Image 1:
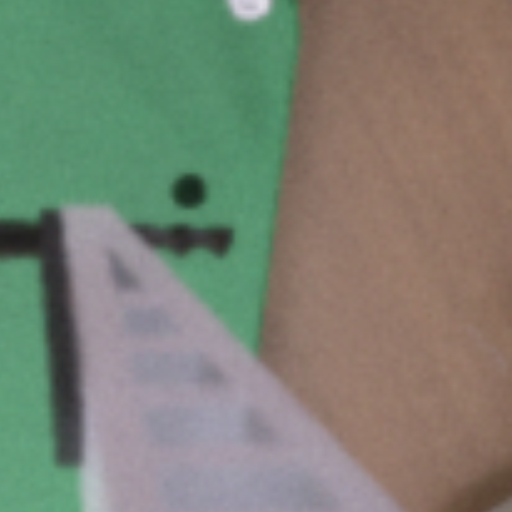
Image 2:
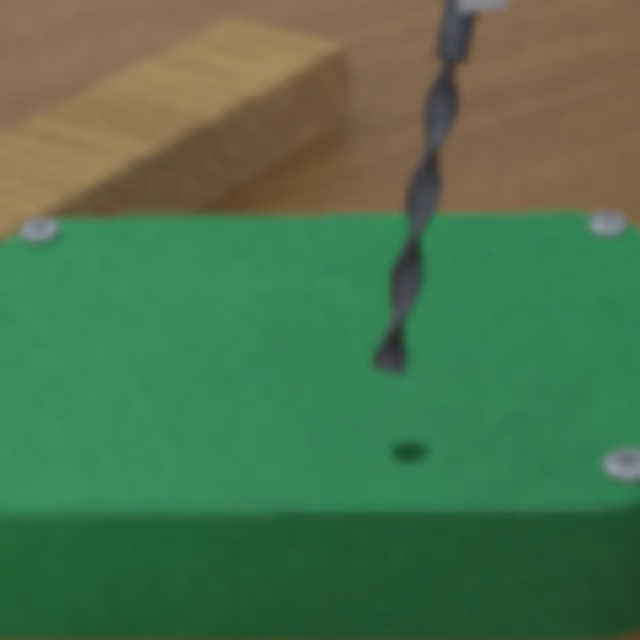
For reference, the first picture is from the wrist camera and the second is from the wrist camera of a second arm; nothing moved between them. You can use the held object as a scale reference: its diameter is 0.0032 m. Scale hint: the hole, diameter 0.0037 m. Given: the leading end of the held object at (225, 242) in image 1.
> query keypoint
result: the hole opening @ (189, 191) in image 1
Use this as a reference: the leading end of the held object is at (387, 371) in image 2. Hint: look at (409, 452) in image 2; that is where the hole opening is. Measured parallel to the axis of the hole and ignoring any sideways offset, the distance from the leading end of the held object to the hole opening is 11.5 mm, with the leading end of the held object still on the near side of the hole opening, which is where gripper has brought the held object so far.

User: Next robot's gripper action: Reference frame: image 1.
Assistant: Tilt the held object's rear end 27 degrees right and 15 degrees away from the camera, pivoting on its leading end. Shift the held object 0.40 cm left and 0.15 cm towards the camera. Then guide it straight in.
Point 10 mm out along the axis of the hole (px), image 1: (185, 219)
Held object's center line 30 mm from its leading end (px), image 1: (64, 240)
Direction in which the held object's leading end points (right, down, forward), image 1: [0.54, 0.04, 0.84]
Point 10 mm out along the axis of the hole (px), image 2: (405, 362)
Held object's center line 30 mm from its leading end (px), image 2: (452, 51)
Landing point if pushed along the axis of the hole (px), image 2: (392, 476)
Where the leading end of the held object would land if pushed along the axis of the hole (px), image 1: (227, 209)
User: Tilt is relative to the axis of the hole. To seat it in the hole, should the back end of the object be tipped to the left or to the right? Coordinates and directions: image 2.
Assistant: left
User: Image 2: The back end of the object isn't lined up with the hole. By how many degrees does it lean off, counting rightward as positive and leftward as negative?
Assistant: +14°
